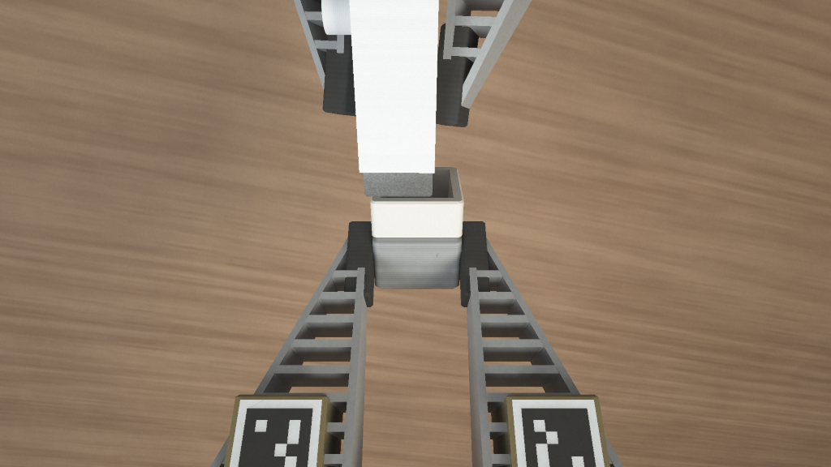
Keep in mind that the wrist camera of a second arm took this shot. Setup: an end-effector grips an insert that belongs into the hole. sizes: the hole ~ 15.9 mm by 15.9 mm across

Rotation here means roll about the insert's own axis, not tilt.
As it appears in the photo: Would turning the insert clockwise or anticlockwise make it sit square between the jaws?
clockwise
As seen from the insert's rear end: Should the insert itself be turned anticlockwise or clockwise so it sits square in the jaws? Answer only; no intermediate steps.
clockwise
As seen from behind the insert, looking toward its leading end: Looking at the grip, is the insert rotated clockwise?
no
